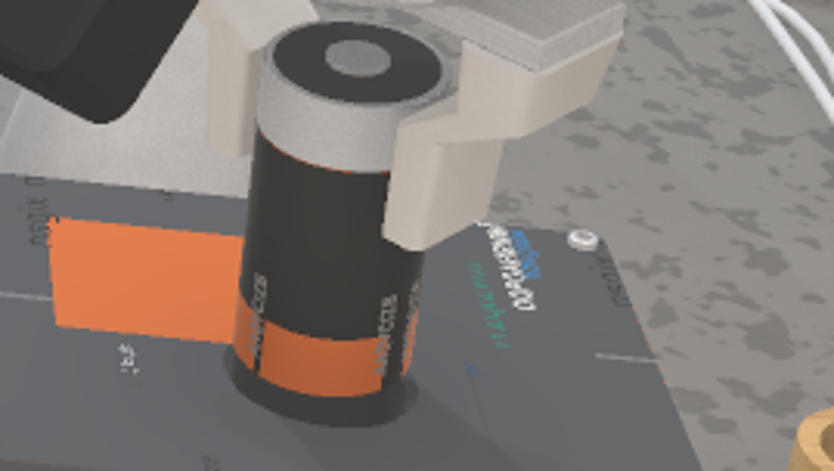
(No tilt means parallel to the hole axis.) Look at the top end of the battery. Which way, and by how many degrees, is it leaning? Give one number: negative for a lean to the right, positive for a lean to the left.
+3°
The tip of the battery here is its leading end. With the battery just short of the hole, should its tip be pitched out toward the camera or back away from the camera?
Out toward the camera
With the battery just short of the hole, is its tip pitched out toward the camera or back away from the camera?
Back away from the camera
